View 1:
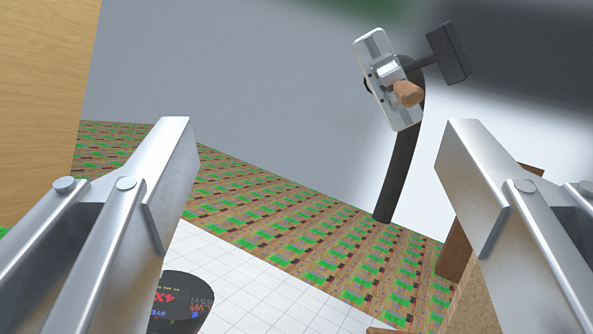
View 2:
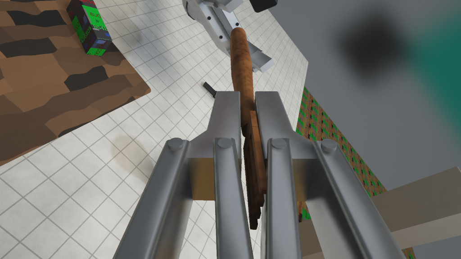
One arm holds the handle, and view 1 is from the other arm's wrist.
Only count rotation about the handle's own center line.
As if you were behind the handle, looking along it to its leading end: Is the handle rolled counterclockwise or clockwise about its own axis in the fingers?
clockwise
